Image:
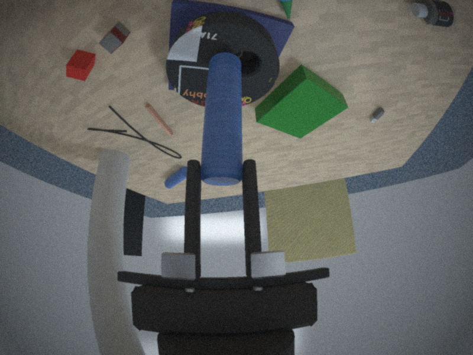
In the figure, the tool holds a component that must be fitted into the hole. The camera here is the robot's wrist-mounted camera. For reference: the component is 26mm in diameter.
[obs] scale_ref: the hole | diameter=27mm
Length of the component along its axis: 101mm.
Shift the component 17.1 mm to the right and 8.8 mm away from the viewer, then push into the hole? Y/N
No. Tilt the component's tail end 2° to the right and 6° toward the viewer, pivoting on its tip. Then make that move, and guide it straight in.
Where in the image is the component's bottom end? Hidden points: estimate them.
(225, 62)
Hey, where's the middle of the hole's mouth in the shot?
(245, 64)
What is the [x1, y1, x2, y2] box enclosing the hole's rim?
[230, 52, 260, 75]
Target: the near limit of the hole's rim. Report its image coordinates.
(245, 52)
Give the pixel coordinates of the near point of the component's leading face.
(224, 52)
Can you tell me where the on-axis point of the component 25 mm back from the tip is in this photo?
(224, 84)
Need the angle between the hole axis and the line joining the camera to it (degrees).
37
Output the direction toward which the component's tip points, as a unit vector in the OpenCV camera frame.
[0.00, -0.96, 0.29]
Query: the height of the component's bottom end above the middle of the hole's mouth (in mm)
7.2
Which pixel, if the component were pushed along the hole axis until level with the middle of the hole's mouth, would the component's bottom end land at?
(225, 57)
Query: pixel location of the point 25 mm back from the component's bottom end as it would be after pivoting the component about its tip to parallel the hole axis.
(225, 81)
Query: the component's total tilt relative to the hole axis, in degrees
6
